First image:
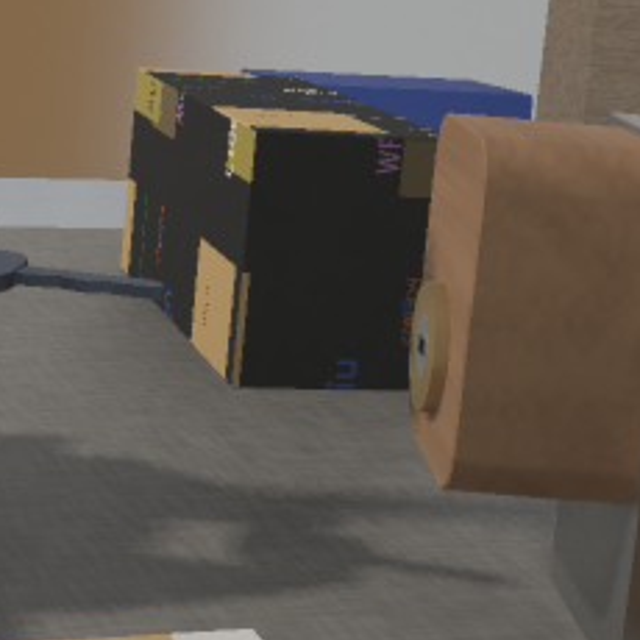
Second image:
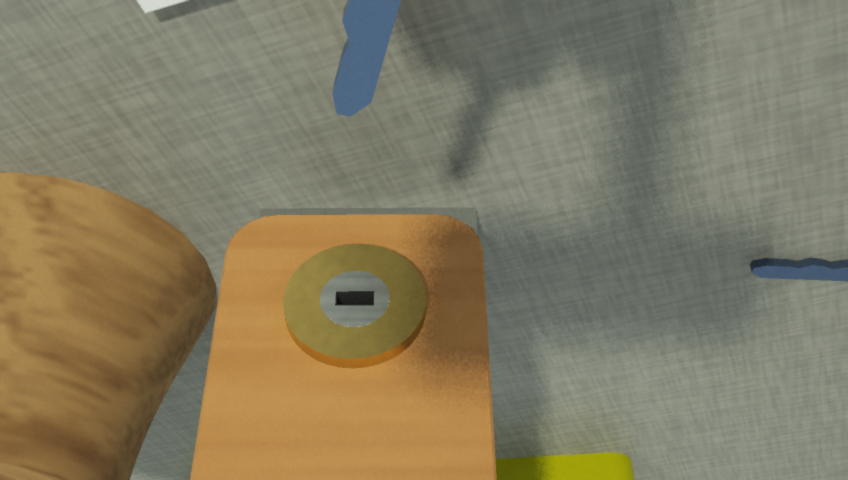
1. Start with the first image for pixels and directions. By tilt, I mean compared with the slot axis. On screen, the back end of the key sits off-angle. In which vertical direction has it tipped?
Up

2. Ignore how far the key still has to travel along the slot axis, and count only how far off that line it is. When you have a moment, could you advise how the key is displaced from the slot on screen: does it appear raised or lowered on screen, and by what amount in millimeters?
Raised, 6.0 mm

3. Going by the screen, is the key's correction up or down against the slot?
The correction is down on the screen.

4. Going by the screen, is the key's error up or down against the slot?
The error is up on the screen.

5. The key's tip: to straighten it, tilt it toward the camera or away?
Away, by 15°.

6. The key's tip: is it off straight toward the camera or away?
Toward, by 15°.
